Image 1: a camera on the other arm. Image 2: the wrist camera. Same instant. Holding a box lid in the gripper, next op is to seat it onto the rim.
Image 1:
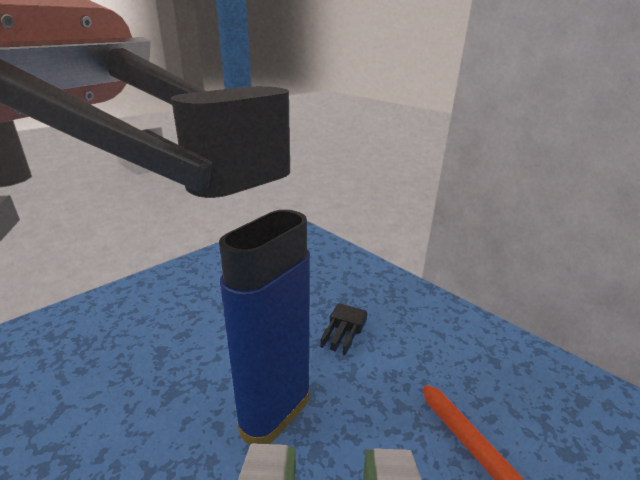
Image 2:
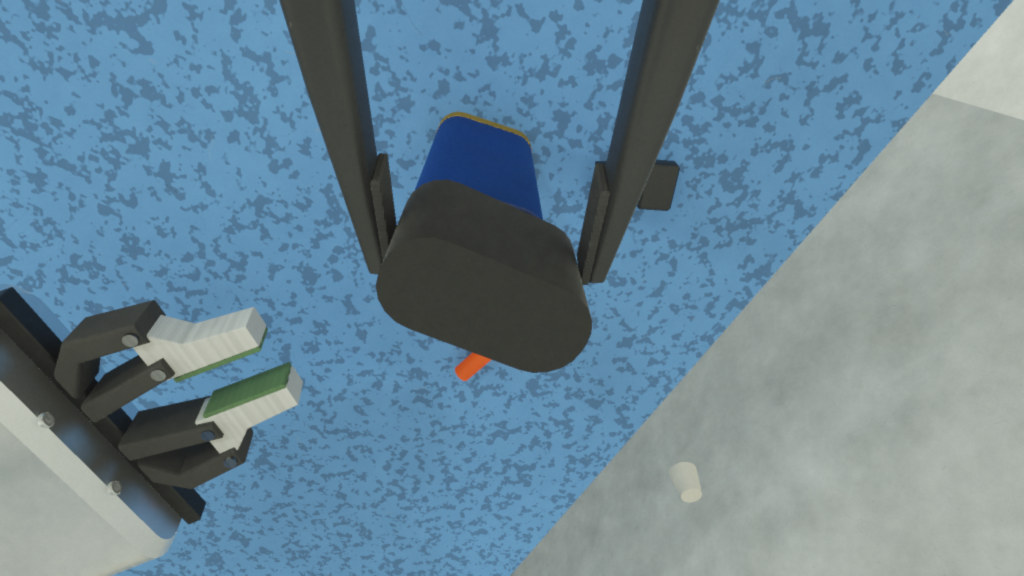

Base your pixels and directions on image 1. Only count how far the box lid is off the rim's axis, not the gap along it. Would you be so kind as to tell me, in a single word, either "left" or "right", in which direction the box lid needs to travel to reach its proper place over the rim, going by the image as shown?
right

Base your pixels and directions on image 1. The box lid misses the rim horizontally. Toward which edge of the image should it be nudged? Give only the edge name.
right

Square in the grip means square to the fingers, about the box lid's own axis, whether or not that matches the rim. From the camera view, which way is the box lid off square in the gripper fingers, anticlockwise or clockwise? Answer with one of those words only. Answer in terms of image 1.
clockwise

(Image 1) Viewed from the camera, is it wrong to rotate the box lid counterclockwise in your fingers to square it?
No

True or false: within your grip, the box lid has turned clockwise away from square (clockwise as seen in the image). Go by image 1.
True

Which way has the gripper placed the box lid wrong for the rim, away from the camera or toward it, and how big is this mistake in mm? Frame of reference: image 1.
Away from the camera, 10.0 mm.

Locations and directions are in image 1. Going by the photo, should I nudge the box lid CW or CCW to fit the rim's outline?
Nudge it 7° CCW.

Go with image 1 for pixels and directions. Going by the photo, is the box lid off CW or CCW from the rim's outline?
It's off 7° CW.
